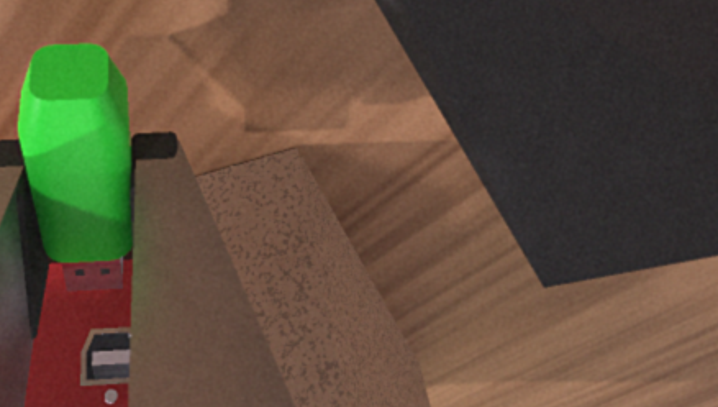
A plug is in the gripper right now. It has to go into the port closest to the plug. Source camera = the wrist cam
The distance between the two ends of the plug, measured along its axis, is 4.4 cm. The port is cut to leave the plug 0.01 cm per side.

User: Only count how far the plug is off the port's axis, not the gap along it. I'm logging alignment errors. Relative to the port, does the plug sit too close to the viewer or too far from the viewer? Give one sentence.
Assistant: It sits too far from the viewer.

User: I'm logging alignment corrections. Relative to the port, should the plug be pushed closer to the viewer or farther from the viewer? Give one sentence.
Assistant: It should be pushed closer to the viewer.

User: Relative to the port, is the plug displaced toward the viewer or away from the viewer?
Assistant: Away from the viewer
